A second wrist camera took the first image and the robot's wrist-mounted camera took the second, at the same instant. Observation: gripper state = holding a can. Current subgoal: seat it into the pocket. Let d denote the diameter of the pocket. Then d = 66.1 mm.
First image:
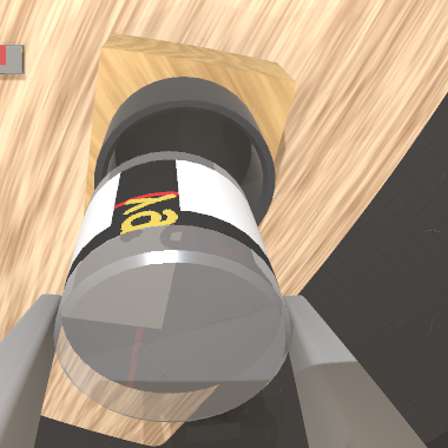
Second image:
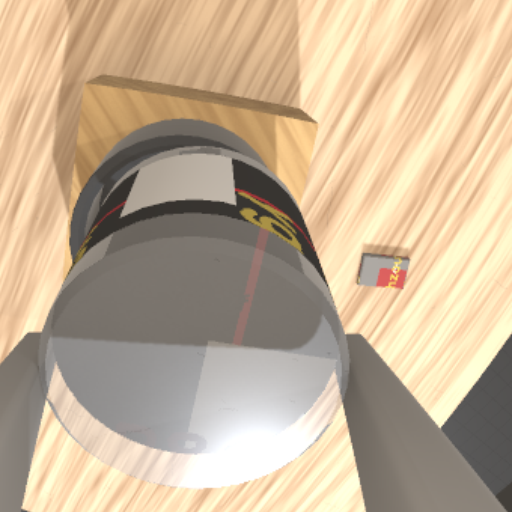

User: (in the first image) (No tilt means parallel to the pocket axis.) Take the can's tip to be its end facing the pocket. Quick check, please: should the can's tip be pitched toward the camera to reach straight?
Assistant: Yes
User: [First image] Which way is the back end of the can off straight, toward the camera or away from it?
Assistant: Toward the camera, by 3°.
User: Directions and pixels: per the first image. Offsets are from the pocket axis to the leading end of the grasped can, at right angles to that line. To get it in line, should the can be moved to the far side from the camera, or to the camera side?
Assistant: To the camera side, 7.1 mm.
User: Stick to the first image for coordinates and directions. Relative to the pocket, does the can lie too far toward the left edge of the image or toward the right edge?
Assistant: It lies too far toward the left edge.
